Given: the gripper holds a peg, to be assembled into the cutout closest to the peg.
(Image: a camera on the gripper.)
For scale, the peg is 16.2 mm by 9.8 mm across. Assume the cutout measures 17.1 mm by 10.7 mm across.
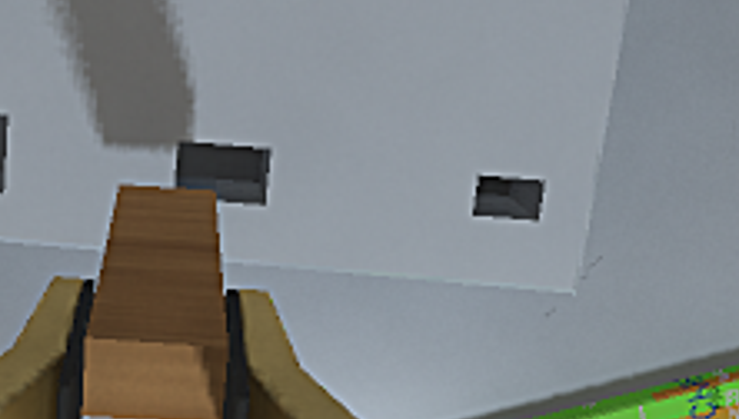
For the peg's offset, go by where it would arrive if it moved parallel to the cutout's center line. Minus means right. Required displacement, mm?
-9.7 mm
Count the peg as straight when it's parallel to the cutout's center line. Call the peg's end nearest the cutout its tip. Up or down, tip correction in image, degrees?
Down 3°
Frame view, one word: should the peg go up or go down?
up
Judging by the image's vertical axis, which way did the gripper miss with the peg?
Down
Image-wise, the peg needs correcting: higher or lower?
Higher
